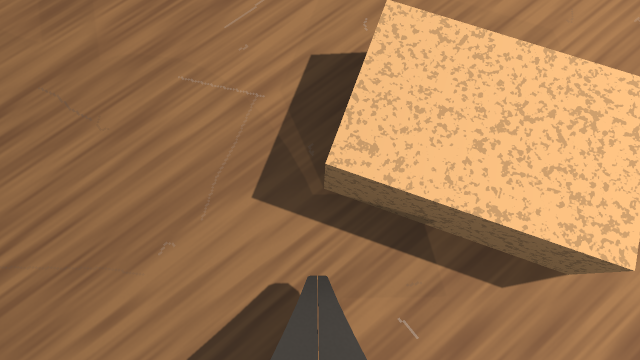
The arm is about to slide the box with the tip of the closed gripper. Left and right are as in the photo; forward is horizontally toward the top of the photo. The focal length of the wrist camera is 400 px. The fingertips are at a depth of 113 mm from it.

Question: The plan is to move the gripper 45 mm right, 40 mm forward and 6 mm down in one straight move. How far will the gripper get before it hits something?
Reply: About 31 mm

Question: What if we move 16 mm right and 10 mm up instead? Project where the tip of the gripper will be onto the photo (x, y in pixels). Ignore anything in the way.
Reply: (381, 280)

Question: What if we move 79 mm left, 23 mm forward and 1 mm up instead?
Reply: (47, 201)

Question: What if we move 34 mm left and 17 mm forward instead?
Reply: (201, 219)

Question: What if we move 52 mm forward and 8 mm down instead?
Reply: (317, 122)
